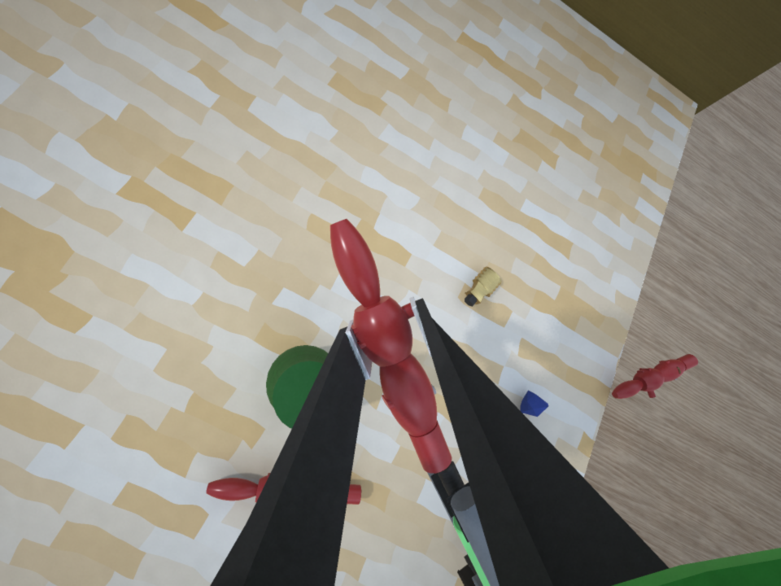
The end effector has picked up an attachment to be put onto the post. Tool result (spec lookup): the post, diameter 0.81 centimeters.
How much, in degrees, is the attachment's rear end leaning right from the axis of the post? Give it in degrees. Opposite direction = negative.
3
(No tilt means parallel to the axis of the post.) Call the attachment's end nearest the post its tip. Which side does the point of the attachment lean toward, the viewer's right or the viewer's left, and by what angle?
The viewer's left, 3°
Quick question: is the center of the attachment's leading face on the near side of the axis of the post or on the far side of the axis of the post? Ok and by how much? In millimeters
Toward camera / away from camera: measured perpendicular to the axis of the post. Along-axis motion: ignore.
9 mm to the near side
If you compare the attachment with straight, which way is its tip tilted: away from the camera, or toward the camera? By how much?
Toward the camera, 3 degrees
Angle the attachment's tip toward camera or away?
away
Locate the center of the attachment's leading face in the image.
(437, 462)
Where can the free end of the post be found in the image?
(443, 464)
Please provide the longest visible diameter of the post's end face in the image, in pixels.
15
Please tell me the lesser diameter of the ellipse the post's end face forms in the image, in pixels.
11
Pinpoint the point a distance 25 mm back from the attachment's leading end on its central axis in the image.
(415, 410)
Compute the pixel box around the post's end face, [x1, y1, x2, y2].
[436, 458, 450, 471]
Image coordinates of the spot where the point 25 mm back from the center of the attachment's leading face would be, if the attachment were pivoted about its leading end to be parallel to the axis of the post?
(413, 413)
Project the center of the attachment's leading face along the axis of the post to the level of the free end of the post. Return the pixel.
(446, 480)
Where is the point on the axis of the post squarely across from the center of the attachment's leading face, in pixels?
(435, 447)
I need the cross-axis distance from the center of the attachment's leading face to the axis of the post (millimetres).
9
